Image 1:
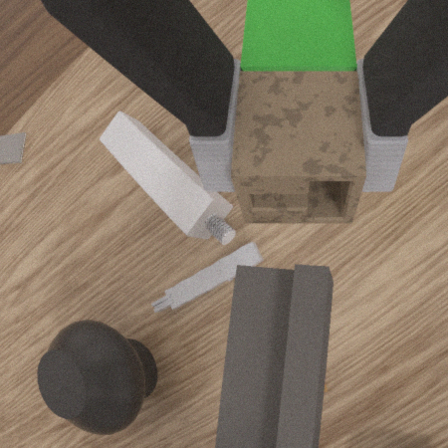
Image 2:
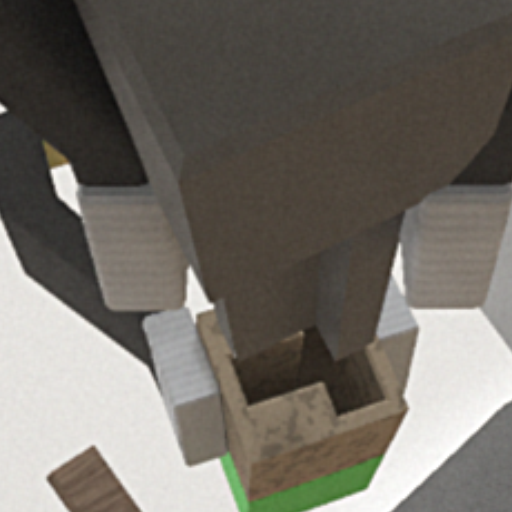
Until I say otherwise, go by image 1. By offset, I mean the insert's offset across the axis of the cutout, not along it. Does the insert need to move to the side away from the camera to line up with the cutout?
Yes
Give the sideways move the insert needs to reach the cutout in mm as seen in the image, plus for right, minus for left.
+3 mm
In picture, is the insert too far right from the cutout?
No
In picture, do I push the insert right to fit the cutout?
Yes
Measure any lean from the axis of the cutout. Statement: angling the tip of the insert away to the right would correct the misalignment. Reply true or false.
false
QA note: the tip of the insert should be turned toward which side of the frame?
Left
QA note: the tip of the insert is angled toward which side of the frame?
Right
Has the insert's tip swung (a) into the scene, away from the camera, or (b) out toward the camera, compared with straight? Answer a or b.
b
